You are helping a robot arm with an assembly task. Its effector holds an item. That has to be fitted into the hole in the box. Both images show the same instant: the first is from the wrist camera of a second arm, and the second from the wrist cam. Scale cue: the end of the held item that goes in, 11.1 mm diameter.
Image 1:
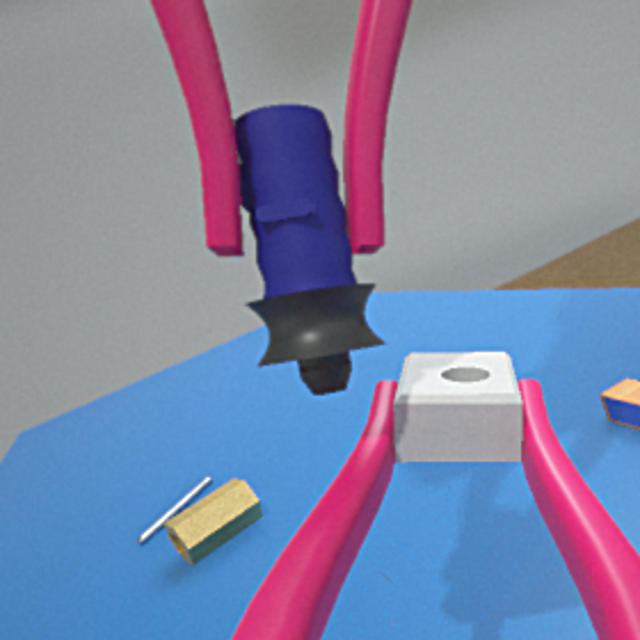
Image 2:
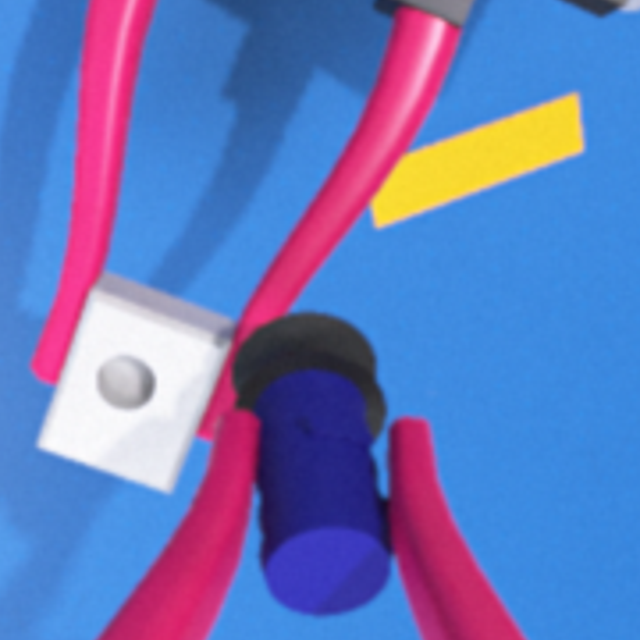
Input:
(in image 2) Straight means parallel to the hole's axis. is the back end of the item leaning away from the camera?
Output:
yes
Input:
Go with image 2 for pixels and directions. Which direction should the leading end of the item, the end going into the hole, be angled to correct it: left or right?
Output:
right
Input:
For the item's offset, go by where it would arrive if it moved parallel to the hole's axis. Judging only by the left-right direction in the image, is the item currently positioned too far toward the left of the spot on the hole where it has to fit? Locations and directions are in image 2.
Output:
No
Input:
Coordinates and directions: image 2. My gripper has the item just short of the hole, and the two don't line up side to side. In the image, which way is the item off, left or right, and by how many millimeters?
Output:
Right, 31.5 mm
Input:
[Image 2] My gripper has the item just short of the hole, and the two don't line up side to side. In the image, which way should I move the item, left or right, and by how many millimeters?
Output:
Left, 31.5 mm
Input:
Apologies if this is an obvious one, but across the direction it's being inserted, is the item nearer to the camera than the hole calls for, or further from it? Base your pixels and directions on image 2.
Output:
nearer
